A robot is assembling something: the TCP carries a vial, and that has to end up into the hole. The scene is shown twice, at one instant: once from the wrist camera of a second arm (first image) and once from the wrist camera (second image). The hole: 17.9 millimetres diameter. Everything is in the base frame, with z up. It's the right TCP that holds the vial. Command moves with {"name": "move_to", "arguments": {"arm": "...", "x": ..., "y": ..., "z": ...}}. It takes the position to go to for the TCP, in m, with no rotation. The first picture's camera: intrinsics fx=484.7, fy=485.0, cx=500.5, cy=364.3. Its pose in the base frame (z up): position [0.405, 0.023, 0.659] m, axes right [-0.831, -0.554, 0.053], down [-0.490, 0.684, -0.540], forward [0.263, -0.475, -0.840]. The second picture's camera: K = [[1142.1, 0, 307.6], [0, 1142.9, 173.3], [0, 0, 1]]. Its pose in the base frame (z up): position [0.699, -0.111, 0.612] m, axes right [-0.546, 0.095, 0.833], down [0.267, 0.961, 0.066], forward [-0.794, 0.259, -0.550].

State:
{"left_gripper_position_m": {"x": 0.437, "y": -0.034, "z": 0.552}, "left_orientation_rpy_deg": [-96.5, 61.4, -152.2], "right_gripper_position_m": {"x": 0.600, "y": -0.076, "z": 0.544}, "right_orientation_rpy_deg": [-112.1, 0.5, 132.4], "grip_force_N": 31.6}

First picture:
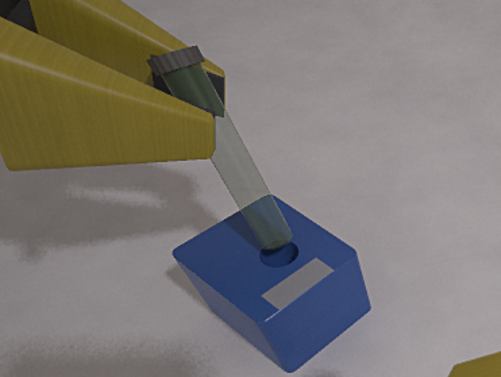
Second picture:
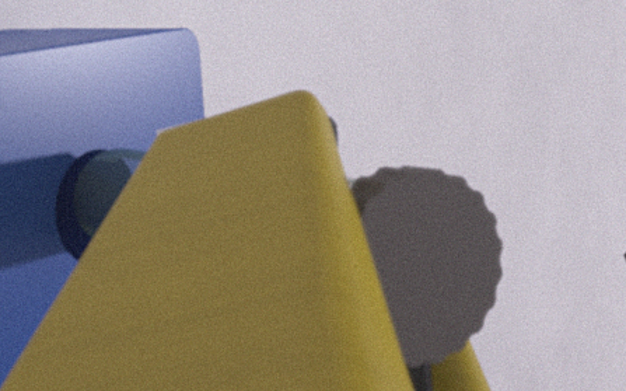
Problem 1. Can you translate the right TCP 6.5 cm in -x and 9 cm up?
{"name": "move_to", "arguments": {"arm": "right", "x": 0.535, "y": -0.076, "z": 0.634}}

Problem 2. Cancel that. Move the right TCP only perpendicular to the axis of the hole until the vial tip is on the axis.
{"name": "move_to", "arguments": {"arm": "right", "x": 0.600, "y": -0.074, "z": 0.544}}
